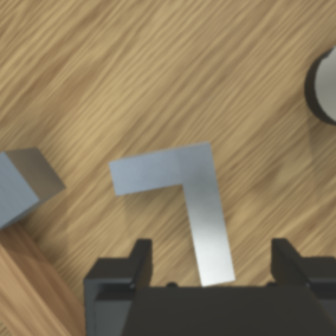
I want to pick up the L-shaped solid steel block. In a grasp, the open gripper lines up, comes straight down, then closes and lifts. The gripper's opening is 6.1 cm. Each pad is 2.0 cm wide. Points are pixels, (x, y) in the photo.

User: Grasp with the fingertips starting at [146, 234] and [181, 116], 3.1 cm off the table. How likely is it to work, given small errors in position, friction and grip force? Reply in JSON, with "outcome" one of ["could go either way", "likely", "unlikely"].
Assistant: {"outcome": "unlikely"}
